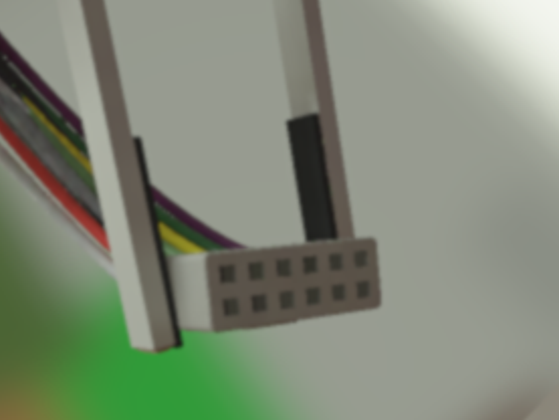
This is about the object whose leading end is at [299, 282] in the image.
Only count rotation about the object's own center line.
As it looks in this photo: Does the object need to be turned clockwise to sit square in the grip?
No
